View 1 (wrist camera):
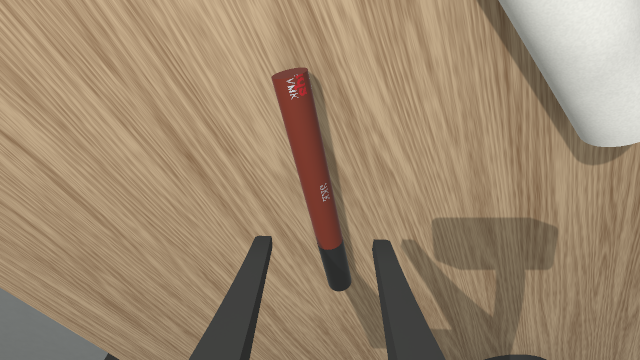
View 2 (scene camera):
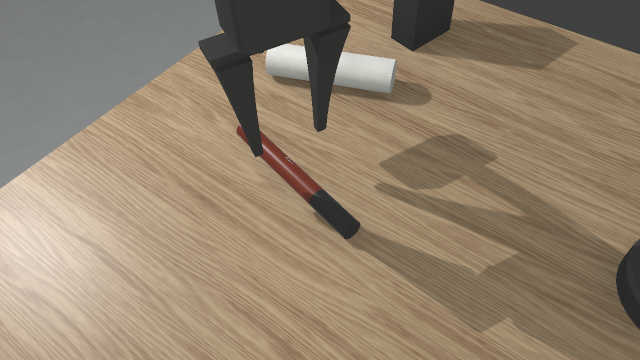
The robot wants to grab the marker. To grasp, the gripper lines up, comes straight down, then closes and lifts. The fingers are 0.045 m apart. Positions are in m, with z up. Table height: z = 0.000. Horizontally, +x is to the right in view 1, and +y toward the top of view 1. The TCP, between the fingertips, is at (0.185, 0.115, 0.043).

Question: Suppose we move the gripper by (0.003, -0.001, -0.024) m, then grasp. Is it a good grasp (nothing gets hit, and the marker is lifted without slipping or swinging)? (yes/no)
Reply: no
